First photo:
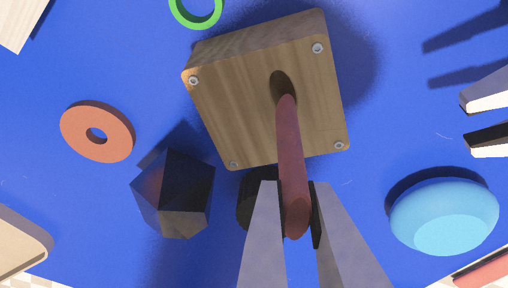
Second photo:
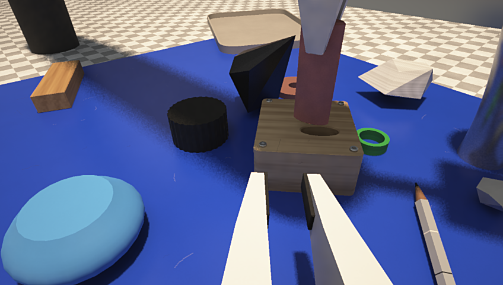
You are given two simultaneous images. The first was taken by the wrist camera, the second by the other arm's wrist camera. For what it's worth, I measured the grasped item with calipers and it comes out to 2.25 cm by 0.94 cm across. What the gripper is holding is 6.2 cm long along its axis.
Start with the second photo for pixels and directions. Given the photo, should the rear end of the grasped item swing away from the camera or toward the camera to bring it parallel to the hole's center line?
Away
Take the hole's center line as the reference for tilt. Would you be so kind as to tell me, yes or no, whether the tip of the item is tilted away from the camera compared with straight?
Yes
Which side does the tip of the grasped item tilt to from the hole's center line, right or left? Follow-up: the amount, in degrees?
Left, 1.0°
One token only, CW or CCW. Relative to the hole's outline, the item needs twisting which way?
CCW
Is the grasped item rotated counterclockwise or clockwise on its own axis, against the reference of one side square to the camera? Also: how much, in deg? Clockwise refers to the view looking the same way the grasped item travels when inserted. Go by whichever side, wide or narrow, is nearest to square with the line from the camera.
Clockwise, 12.8°
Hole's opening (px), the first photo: [283, 94]
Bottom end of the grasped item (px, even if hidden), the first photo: [285, 114]
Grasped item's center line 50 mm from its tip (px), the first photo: [294, 192]
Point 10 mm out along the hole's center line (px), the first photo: [282, 106]
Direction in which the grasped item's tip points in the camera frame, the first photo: [0.01, -0.61, 0.79]
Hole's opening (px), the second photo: [319, 130]
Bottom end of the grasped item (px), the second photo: [310, 120]
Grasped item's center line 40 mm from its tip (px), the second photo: [318, 61]
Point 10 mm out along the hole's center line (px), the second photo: [321, 117]
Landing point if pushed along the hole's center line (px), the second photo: [309, 129]
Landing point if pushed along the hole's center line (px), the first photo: [285, 106]
